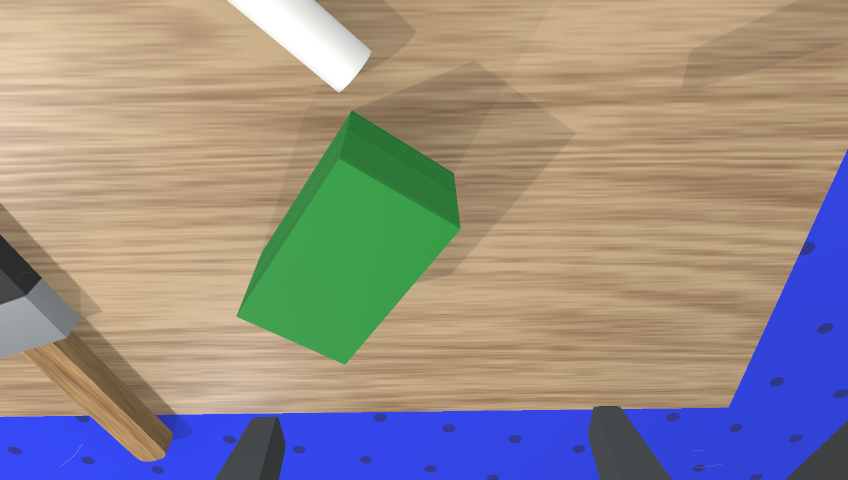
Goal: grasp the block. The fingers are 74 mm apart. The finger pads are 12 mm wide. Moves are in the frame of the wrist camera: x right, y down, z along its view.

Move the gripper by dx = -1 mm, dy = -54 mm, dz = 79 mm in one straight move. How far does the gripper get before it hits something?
About 73 mm

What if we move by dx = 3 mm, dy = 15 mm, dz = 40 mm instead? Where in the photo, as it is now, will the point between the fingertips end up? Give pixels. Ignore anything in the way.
(443, 429)

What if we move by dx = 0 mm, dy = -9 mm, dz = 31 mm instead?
(433, 358)

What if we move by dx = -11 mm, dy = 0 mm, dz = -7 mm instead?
(388, 435)
